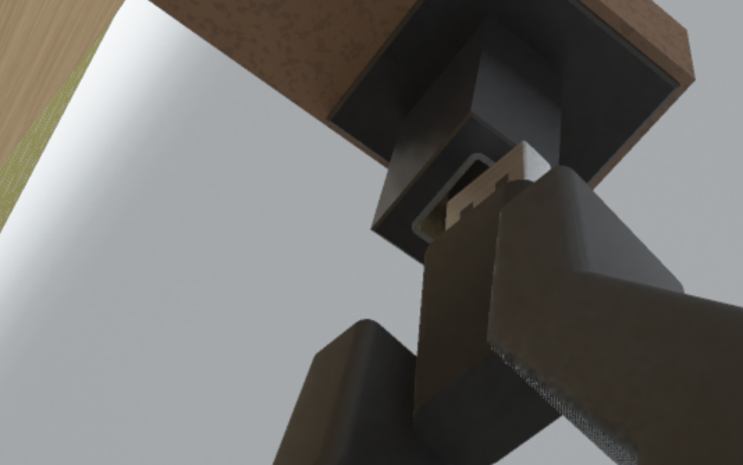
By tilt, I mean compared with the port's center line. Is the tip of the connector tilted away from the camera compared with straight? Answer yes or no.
no
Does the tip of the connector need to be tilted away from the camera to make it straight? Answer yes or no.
yes
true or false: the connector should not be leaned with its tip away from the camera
false
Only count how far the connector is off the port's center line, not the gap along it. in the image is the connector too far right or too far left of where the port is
too far right
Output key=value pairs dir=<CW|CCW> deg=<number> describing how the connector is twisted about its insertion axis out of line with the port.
dir=CW deg=10
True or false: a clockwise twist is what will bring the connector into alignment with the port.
False
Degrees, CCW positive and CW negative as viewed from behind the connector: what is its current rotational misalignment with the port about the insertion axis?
-10°
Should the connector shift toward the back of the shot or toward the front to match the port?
Toward the back
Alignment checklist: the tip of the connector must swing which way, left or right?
right
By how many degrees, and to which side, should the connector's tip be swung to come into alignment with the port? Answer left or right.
4 degrees, right
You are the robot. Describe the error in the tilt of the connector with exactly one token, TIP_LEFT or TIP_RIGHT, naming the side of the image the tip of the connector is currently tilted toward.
TIP_LEFT
